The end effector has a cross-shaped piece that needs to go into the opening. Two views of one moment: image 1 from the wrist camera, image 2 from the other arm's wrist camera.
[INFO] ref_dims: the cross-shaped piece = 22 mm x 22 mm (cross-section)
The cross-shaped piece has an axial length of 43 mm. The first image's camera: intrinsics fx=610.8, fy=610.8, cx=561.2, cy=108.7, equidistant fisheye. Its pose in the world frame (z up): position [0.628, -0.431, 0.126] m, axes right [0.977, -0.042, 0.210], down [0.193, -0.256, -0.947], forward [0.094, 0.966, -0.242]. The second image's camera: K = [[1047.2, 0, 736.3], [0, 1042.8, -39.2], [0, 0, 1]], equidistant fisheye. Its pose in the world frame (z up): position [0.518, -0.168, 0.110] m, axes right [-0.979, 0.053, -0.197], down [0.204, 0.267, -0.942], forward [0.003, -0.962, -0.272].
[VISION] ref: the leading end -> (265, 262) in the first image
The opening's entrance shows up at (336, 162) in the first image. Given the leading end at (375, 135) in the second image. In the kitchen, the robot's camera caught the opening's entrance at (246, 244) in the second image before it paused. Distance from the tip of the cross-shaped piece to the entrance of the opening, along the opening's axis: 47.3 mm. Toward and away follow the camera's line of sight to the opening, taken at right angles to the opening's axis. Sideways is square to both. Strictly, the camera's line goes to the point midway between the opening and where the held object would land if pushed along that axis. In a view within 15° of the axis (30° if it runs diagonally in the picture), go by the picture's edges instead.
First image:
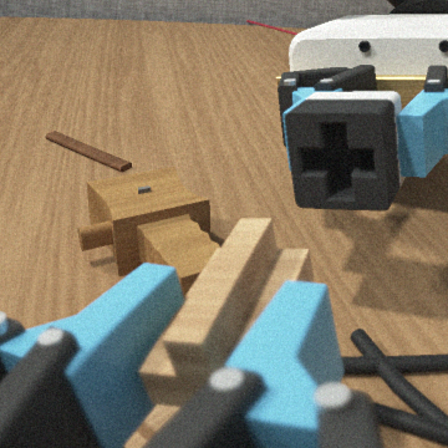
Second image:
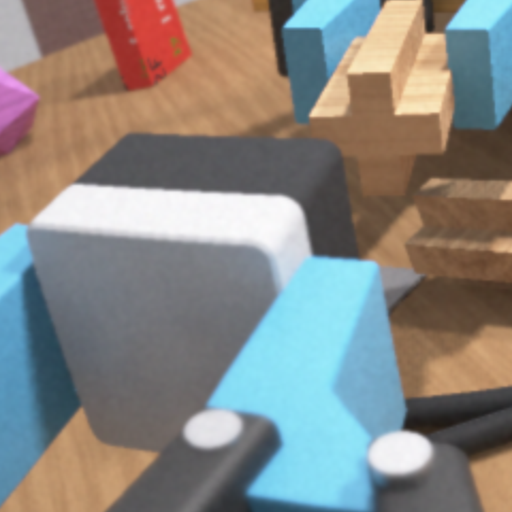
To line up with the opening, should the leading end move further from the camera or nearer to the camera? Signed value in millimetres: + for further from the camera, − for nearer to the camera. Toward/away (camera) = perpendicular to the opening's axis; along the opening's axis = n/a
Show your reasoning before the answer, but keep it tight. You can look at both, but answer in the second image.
The second image: leading end at (375, 135), opening at (246, 244)
The first image: leading end at (265, 262), opening at (336, 162)
Let g be the gap along the axis, d the offset away from the second image's camera, and s the offset to the right in the second image
s ≈ 6.7 mm
In the second image it looks 27.3 mm out along the axis: 0.62 g - 0.78 d + 0.03 s = 27.3
In the first image it looks 1.9 mm across the axis (right is positive): 0.99 d - 0.14 s = 1.9
Solving: g = 47.3 mm, d = 2.9 mm
Answer: -2.9

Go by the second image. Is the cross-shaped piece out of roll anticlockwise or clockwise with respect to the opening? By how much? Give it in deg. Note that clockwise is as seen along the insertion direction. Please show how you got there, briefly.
Across its leading end, its midline runs from (311, 137) to (441, 133)
Matched to the opening, that would run from (311, 137) to (441, 133)
So it's rolled about 0°
Answer: 0°

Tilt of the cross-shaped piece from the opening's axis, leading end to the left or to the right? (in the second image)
Right
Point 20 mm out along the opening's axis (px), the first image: (313, 189)
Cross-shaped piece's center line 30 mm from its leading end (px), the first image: (223, 345)
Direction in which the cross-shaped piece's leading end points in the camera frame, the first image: [-0.16, -0.29, 0.95]
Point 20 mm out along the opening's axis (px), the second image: (297, 173)
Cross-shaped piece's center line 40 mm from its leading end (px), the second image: (407, 57)
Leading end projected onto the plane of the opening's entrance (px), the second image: (281, 290)
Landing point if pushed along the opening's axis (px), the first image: (327, 183)

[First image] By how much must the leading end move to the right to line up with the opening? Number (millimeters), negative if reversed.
3.6

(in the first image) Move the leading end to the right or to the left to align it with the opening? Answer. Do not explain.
Right

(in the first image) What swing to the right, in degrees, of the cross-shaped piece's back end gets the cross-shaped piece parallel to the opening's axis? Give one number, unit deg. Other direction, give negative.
-6

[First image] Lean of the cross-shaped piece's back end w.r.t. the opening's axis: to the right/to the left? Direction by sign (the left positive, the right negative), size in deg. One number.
-6
